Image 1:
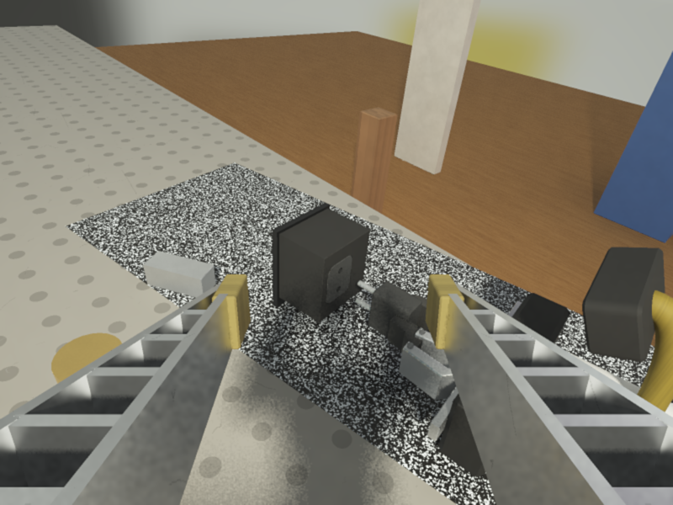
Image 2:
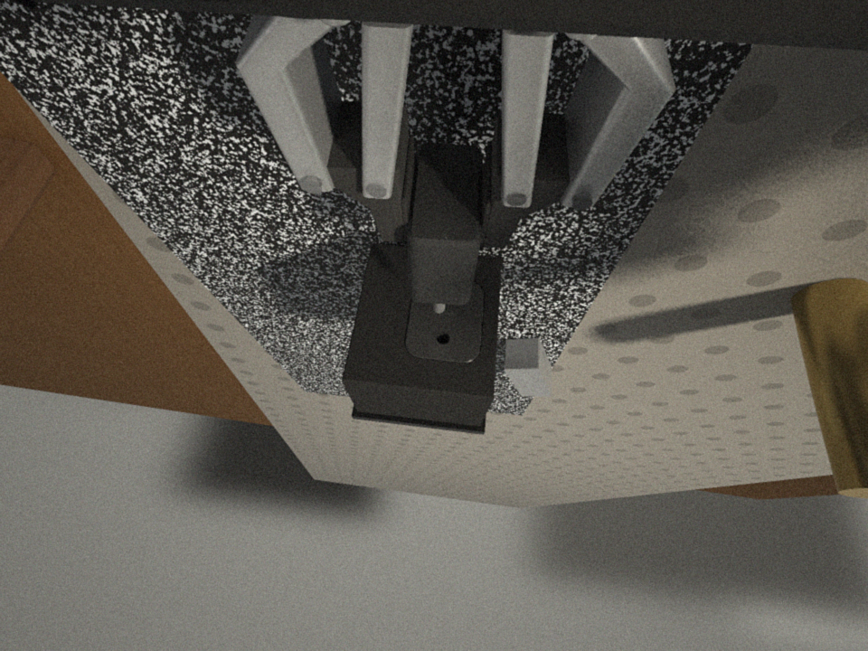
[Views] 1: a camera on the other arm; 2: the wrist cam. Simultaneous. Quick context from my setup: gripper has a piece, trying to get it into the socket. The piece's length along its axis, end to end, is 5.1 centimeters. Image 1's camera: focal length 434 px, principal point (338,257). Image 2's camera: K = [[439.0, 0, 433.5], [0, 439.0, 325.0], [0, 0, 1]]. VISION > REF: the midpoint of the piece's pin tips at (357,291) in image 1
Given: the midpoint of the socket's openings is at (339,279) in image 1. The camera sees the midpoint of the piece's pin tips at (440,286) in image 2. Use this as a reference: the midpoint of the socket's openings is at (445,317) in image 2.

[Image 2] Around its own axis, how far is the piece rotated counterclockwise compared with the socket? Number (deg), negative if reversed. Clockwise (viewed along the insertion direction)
+3
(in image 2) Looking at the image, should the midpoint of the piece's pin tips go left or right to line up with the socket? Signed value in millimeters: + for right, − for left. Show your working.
Tip at (440,286), socket at (445,317)
Gap along the axis ≈ 16.4 mm
Pushed straight in, it lands at (438,307)
Its miss has a component of 7.7 px left
Scale that way ≈ 2.44 px/mm
Offset = 7.7 / 2.44 = 3.2 mm
So: +3.2
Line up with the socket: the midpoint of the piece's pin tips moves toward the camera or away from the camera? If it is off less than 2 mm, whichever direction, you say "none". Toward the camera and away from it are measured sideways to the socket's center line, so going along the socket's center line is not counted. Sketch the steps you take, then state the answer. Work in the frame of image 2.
Image 2: tip at (440,286), socket at (445,317)
Image 1: tip at (357,291), socket at (339,279)
Let g be the gap along the axis, d the offset away from image 2's camera, and s the offset to the right in image 2
s ≈ -3.2 mm
In image 2 it looks 11.2 mm out along the axis: 0.45 g + 0.89 d + 0.02 s = 11.2
In image 1 it looks 17.1 mm out along the axis: 0.89 g + 0.33 d - 0.31 s = 17.1
Solving: g = 16.5 mm, d = 4.3 mm
So: Toward
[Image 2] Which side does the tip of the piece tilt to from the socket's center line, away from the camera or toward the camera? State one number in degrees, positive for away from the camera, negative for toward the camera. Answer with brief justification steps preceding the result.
If it were straight, the piece would be seen about 31° from end-on
It's seen about 32° from end-on
Its rear end leans 32 - 31 = 1° away from the camera, so its tip points toward the camera
So: -1
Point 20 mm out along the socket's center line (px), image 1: (359,291)
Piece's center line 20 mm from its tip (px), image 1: (378,303)
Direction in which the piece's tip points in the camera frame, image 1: [-0.77, -0.44, 0.46]
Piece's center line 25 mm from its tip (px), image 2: (443,246)
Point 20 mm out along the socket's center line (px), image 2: (448,292)
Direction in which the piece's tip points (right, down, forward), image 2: [-0.03, 0.46, 0.89]
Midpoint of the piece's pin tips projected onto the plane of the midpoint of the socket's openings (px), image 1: (341,282)
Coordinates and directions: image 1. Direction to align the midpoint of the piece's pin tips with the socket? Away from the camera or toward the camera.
Toward
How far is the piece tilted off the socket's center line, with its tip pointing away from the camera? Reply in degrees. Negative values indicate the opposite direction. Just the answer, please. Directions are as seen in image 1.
-1
